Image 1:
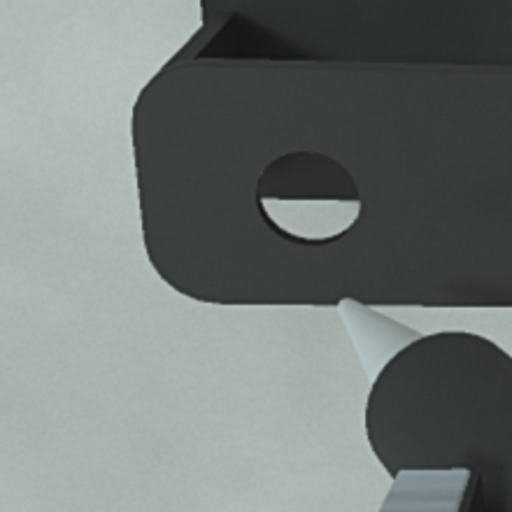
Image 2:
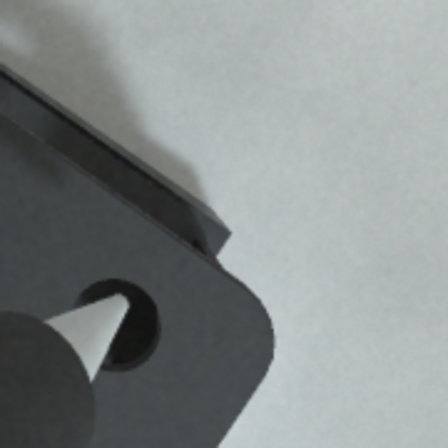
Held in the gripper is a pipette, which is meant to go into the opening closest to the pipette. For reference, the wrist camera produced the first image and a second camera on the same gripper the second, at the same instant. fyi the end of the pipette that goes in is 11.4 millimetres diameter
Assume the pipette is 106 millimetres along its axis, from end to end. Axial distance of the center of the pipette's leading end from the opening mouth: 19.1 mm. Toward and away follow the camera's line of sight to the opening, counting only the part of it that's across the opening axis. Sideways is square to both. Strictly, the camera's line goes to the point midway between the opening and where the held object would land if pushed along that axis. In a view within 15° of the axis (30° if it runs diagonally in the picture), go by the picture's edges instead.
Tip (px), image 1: (347, 307)
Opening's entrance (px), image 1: (308, 199)
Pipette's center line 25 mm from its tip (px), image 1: (402, 364)
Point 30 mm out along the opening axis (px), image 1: (260, 292)
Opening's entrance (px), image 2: (115, 325)
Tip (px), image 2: (119, 303)
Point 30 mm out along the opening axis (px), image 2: (156, 420)
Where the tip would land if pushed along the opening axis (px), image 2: (97, 255)
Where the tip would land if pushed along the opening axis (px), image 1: (369, 247)
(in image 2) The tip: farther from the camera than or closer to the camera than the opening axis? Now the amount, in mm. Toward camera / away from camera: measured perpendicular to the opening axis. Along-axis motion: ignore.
10.3 mm closer
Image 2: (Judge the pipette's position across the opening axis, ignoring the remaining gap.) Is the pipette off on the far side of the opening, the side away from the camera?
No
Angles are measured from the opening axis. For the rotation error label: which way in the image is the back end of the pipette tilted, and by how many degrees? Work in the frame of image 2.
Left, 20°
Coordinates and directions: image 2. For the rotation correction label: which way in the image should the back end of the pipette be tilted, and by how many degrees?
Right, 20°
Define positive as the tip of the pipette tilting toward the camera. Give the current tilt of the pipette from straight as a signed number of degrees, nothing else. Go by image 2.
-16
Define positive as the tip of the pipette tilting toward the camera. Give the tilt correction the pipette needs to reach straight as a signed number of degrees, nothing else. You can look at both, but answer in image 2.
16
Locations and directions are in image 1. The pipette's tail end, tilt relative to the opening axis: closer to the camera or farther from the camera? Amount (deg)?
18° closer
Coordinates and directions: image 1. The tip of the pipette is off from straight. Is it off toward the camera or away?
away
